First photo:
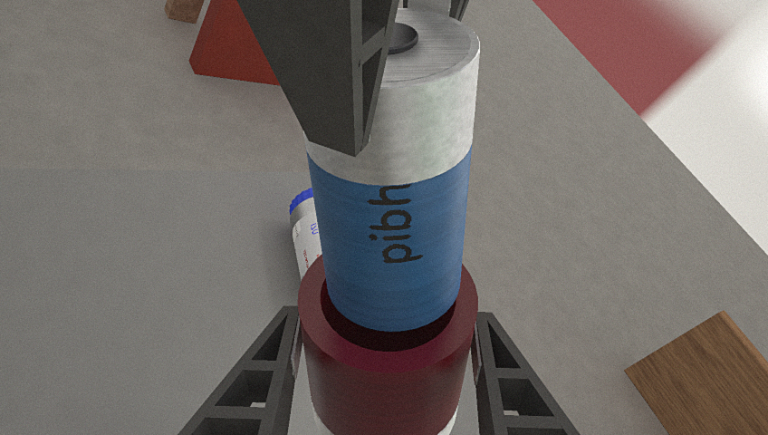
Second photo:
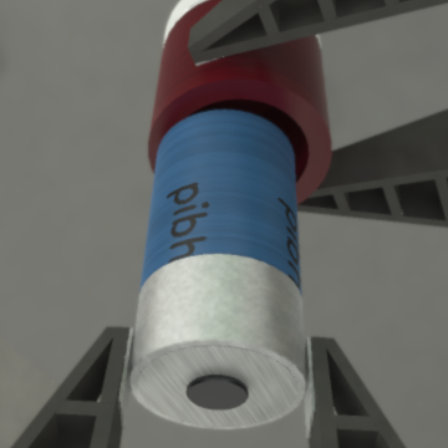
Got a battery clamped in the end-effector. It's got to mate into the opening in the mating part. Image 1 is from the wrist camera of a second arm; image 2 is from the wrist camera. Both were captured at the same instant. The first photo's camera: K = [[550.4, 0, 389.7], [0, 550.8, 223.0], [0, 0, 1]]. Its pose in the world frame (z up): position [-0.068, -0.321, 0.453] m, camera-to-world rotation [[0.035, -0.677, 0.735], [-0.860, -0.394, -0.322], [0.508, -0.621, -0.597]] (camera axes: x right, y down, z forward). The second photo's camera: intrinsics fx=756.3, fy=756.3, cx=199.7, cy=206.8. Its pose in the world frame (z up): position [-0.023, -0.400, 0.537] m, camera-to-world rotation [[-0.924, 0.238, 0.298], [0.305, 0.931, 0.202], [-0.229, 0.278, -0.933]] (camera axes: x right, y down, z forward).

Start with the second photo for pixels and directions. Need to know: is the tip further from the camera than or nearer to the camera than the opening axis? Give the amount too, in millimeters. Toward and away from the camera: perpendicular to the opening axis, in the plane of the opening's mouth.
0.1 mm further

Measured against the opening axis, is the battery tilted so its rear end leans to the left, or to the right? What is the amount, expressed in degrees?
0 degrees

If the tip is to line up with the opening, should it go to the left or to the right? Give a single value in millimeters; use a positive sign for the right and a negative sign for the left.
3.3

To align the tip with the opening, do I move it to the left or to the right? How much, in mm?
3.3 mm right

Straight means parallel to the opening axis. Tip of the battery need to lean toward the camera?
No

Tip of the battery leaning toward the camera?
Yes
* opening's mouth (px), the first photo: (388, 294)
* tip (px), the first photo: (393, 278)
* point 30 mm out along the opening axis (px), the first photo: (391, 201)
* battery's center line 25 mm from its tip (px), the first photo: (390, 200)
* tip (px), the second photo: (225, 161)
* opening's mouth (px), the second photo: (239, 155)
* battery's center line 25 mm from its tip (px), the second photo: (222, 241)
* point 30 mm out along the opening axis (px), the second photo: (237, 246)
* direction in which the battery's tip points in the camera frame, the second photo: [0.05, -0.73, 0.68]
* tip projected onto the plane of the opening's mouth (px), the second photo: (225, 155)
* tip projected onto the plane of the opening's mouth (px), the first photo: (393, 284)

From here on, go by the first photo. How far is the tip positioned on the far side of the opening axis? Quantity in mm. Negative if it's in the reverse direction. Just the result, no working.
3.1

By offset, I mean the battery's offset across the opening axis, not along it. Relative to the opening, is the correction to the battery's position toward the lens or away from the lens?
Toward the lens
